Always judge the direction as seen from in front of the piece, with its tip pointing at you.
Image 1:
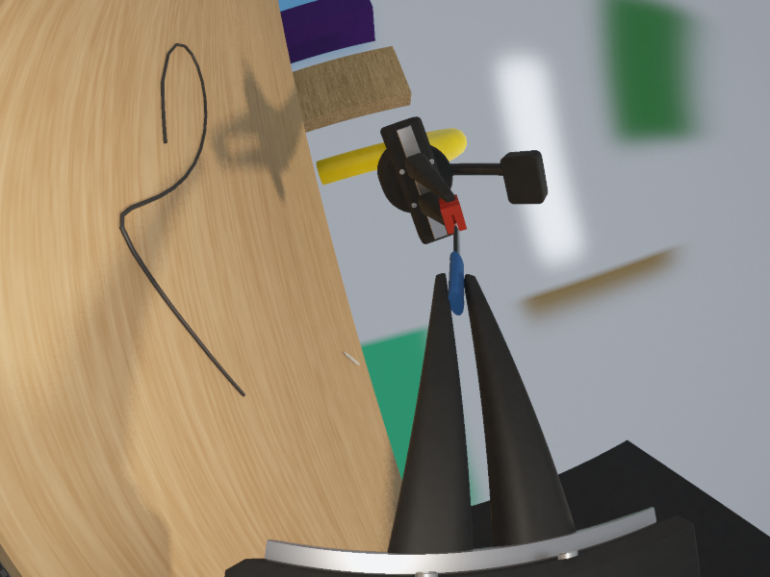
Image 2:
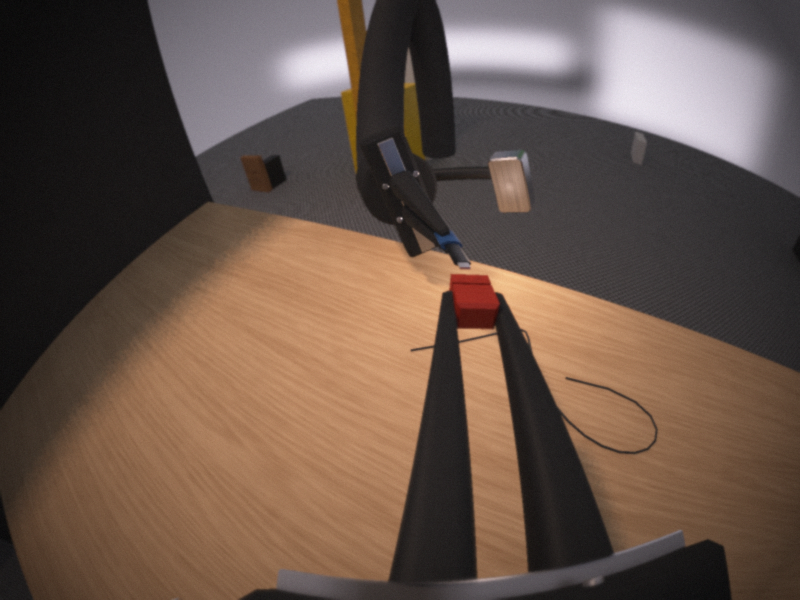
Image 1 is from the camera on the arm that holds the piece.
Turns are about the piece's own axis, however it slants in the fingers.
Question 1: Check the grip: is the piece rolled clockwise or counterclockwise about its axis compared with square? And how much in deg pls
22° clockwise
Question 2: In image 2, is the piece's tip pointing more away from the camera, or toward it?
Toward
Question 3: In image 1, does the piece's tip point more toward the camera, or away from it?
Away
